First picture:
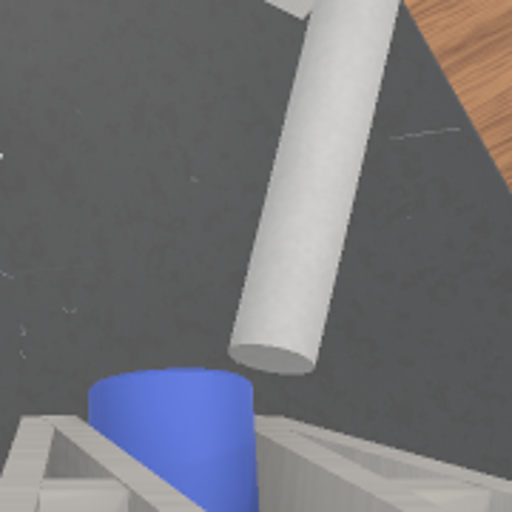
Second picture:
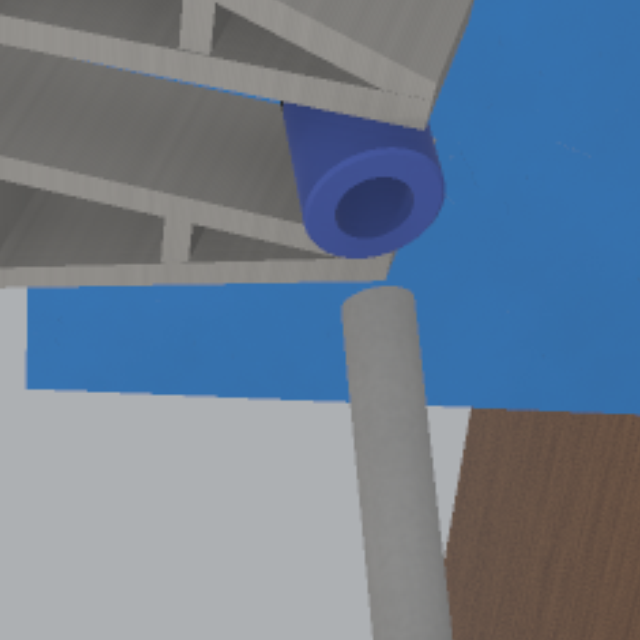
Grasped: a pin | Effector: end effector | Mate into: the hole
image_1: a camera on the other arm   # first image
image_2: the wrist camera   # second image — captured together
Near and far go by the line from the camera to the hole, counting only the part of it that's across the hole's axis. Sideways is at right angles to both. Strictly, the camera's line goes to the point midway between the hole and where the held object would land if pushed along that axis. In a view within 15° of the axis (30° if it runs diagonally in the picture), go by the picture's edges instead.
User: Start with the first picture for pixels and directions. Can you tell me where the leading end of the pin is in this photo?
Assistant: [270, 359]
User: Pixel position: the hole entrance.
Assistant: [168, 384]
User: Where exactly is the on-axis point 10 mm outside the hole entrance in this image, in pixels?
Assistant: [163, 270]
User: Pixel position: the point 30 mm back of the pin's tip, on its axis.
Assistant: [345, 48]
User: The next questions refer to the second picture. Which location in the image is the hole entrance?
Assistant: [374, 208]
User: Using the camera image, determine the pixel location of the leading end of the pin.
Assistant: [377, 304]
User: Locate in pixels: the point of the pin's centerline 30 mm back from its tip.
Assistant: [407, 592]
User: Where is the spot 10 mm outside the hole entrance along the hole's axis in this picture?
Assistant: [391, 283]
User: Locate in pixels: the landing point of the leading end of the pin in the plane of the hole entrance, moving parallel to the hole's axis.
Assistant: [373, 283]
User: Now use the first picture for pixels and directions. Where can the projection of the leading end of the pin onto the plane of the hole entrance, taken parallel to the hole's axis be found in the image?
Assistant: [272, 392]
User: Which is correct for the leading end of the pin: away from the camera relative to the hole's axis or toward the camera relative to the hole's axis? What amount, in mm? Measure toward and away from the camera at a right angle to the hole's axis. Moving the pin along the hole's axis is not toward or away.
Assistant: Away, 5.2 mm
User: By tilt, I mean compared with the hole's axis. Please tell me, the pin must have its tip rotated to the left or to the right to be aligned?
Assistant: To the right.
